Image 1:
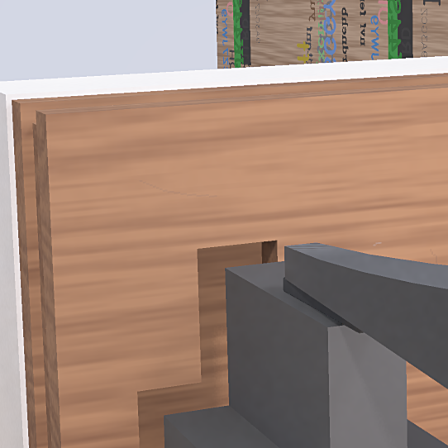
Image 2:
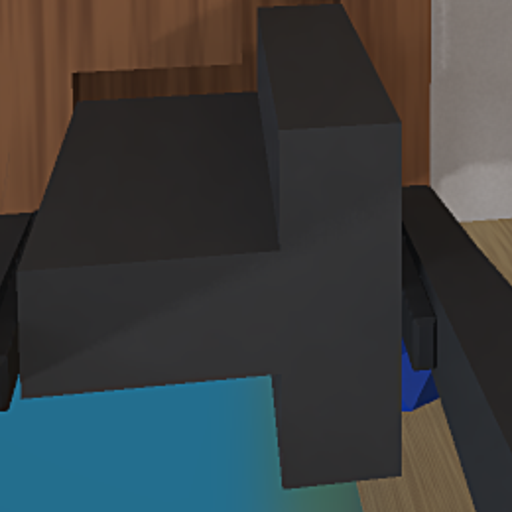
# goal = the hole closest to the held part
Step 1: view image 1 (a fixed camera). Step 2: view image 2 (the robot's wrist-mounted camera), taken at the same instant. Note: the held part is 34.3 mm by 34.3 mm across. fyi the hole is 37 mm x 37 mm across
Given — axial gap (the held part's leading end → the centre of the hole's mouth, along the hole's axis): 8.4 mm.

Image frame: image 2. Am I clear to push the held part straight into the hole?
Yes. It's lined up and straight, so push it straight in.
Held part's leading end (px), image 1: (261, 365)
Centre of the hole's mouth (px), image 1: (240, 350)
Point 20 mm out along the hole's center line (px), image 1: (286, 383)
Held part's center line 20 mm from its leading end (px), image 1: (310, 401)
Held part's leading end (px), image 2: (212, 137)
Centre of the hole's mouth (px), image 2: (209, 116)
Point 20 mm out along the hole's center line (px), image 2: (210, 181)
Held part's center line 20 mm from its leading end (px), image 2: (214, 211)
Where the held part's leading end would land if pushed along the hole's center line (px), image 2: (212, 112)
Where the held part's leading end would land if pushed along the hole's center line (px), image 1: (243, 352)
